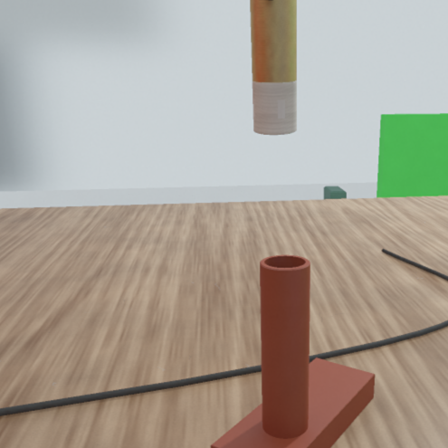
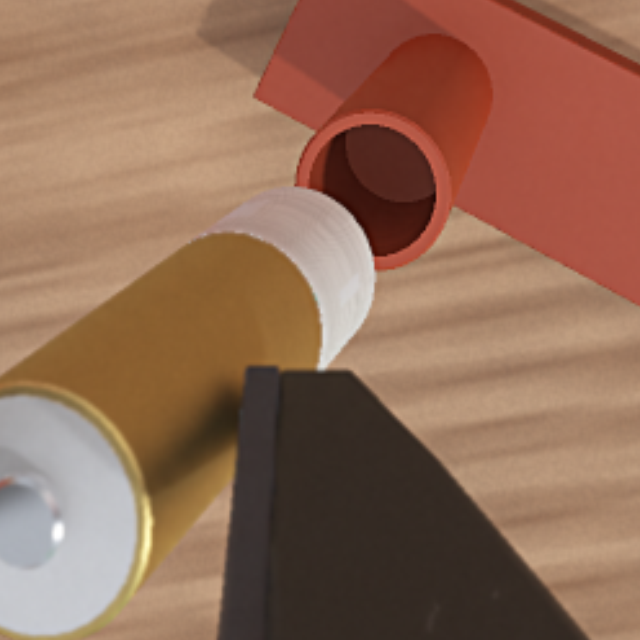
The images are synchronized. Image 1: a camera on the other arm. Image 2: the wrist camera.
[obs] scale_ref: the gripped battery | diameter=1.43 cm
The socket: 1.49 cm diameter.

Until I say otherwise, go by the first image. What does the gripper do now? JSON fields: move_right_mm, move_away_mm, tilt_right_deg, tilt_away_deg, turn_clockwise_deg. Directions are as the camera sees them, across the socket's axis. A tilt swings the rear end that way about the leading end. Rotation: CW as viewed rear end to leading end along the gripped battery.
{"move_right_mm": 3.2, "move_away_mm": -0.4, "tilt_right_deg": 0, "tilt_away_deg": 6, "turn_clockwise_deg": 0}
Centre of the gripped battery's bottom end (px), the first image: (275, 131)
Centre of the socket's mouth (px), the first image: (285, 261)
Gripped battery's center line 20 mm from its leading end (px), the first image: (274, 67)
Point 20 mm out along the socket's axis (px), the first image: (284, 206)
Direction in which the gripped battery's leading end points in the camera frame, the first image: [0.01, 0.91, 0.41]
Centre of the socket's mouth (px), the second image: (371, 190)
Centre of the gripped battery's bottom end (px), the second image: (296, 269)
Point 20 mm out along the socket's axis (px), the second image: (343, 234)
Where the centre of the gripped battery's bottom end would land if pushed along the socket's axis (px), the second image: (372, 161)
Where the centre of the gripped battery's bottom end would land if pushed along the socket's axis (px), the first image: (275, 261)
